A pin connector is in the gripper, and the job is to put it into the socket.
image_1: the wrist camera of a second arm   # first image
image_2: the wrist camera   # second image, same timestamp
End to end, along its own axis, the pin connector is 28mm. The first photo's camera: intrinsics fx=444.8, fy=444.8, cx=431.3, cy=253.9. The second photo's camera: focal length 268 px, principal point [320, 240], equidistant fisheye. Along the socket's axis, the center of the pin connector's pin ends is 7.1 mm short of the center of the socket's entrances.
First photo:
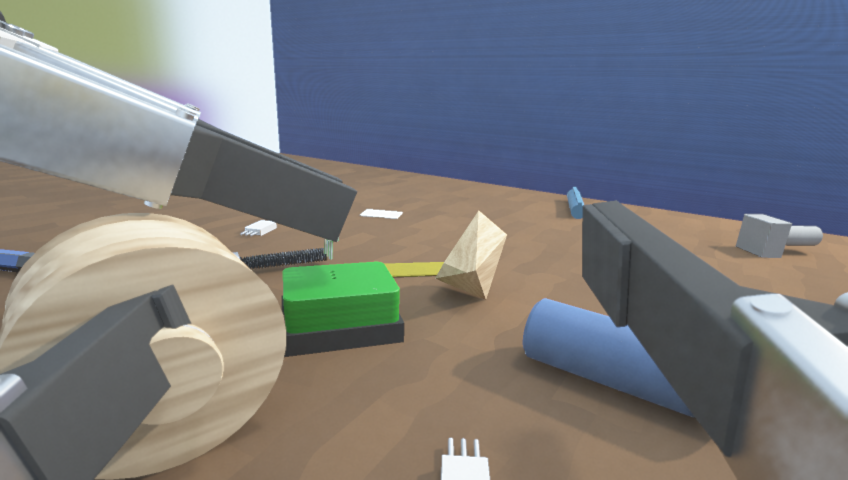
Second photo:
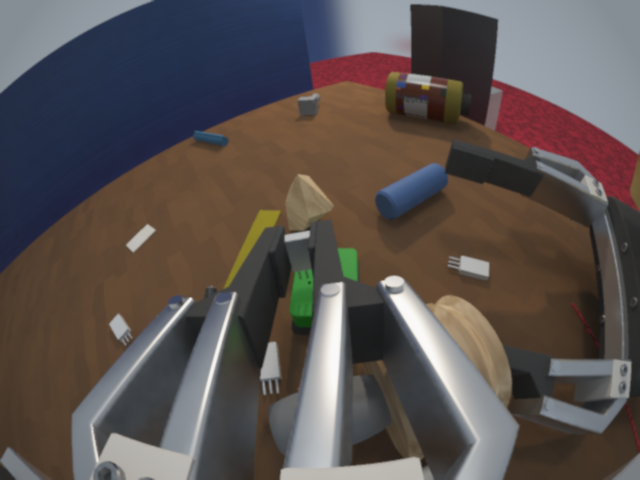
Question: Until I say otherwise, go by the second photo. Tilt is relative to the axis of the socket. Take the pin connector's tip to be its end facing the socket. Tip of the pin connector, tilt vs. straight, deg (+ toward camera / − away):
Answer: 4°
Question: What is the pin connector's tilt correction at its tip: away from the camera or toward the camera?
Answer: The tip needs 4° away from the camera.
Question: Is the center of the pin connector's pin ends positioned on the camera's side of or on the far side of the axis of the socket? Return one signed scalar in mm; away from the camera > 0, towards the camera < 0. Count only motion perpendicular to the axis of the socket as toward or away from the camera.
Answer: -1
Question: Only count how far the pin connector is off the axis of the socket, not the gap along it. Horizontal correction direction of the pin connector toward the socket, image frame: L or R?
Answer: R
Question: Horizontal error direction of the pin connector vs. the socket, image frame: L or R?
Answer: L
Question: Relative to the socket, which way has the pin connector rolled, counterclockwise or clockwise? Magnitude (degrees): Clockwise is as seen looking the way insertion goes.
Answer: 12° counterclockwise
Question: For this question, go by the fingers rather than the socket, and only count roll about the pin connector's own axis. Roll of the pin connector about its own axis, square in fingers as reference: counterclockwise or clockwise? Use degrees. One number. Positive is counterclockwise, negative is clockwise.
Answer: +5
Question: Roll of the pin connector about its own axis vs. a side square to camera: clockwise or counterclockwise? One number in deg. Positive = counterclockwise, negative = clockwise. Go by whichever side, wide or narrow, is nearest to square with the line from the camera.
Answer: -5
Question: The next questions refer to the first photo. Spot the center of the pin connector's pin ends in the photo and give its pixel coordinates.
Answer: [327, 256]
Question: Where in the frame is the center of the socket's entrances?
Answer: [332, 274]
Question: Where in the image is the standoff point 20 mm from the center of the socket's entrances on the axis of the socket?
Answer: [331, 227]
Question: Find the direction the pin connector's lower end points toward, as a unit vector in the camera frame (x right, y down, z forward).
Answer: [-0.11, 0.95, 0.30]
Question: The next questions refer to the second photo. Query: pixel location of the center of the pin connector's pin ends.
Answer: [307, 277]
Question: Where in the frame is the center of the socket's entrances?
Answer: [315, 282]
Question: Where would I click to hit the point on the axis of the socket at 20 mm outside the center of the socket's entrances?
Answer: [310, 259]
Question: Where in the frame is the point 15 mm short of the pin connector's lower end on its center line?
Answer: [302, 256]
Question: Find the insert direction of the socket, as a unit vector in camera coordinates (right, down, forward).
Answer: [0.12, 0.67, 0.73]
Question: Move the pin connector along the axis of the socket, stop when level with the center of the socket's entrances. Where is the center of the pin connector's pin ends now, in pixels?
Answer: [309, 285]
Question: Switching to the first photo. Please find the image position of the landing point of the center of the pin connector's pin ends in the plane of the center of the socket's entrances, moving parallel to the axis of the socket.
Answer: [328, 272]
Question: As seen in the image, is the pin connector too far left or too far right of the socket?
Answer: Too far left
